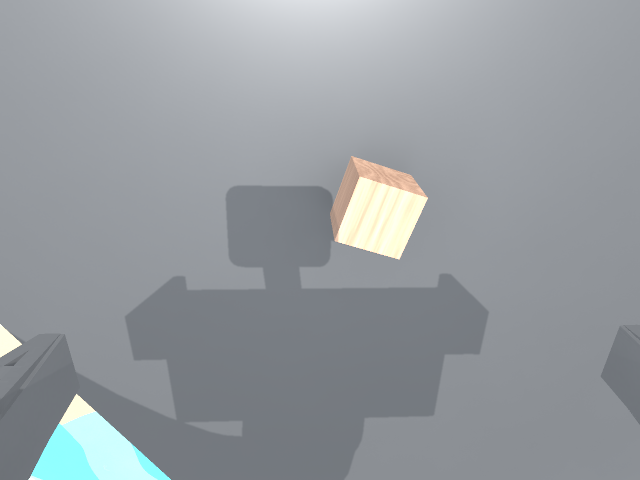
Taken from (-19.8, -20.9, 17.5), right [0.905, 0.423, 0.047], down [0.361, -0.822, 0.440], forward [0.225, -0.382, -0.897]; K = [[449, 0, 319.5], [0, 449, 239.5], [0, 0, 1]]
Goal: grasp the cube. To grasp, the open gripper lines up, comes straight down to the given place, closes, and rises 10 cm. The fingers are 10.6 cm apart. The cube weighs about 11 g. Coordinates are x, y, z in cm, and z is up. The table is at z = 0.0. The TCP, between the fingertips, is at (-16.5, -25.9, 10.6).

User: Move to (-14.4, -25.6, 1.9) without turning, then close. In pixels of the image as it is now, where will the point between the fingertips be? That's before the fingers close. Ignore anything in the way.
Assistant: (376, 213)

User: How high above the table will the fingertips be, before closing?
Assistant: 1.9 cm

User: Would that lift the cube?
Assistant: Yes
